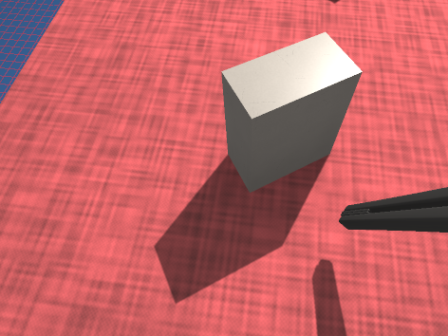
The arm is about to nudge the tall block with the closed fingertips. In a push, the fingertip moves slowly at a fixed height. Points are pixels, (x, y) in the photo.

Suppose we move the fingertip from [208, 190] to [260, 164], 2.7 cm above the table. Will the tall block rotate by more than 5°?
Yes.
